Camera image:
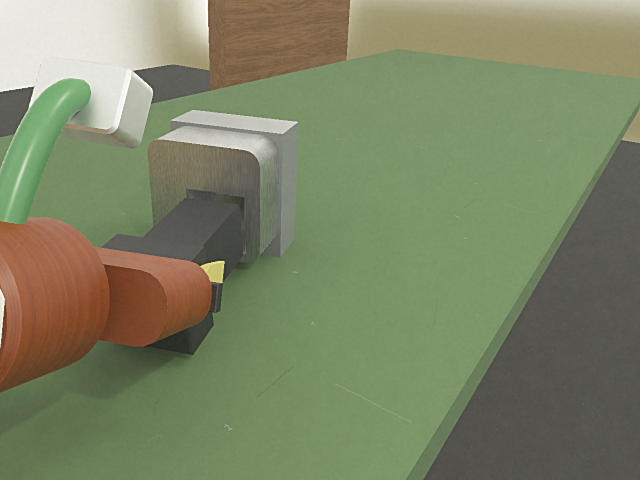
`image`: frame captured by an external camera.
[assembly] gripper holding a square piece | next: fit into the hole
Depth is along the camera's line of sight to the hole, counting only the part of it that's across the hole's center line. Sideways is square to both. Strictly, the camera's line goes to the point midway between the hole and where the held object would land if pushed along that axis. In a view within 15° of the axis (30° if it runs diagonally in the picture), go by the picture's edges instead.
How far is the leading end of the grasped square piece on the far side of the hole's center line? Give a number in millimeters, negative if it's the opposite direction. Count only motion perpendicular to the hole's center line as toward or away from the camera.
-3.0

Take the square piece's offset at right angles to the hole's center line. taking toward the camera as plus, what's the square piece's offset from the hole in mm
+3.0 mm

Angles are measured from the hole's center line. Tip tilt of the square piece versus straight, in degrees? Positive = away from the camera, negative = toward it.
-4°

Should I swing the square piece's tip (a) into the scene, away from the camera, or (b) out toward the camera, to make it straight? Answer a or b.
a

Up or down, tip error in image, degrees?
Up 3°

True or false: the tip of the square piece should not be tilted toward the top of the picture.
True
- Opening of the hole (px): [216, 221]
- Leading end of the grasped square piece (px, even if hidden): [215, 226]
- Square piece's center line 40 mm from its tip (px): [188, 255]
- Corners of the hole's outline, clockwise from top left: [187, 189], [243, 197], [244, 253], [190, 243]
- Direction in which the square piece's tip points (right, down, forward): [0.28, -0.48, 0.83]
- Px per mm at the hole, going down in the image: 1.4
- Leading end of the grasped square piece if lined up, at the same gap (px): [210, 226]
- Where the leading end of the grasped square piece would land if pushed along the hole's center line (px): [220, 221]
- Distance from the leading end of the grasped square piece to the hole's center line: 3.5 mm
